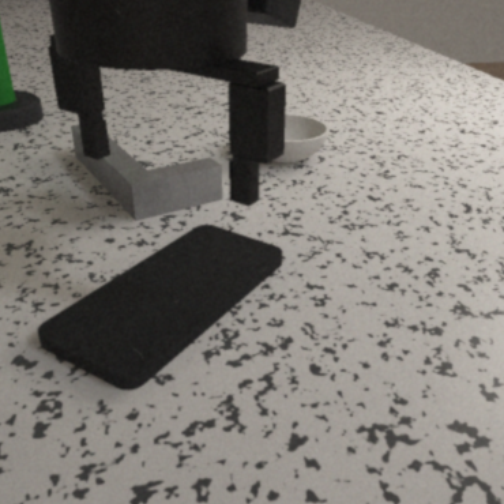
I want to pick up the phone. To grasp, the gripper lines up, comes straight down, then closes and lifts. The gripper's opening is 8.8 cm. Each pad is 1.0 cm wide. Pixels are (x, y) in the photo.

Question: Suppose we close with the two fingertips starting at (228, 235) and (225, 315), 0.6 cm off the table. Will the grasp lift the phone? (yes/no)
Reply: no
